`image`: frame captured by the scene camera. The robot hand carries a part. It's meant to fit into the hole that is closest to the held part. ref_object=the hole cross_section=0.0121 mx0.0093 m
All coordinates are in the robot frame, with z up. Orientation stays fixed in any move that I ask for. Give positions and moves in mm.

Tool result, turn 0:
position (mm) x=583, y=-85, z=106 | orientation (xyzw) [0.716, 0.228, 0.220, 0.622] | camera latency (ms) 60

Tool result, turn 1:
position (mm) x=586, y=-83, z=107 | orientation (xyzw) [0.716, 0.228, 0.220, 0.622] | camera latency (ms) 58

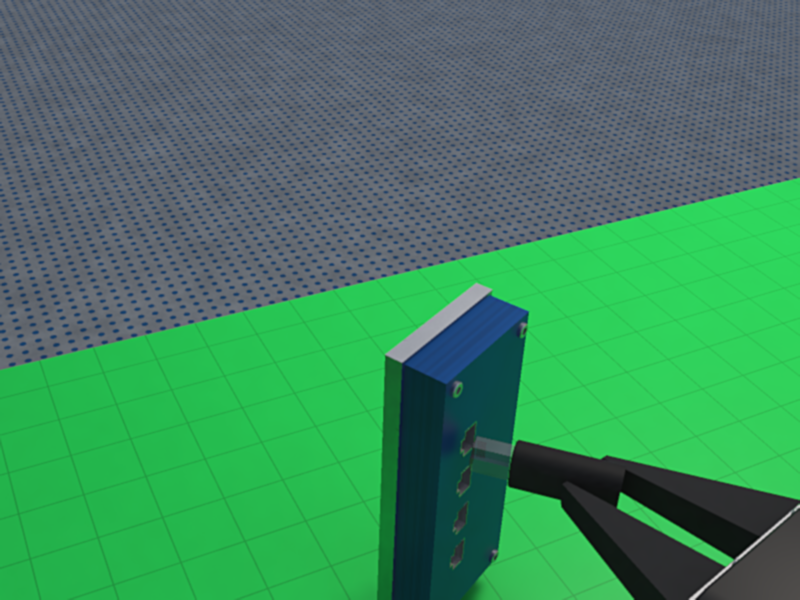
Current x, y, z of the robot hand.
x=586, y=-83, z=107
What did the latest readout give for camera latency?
58 ms
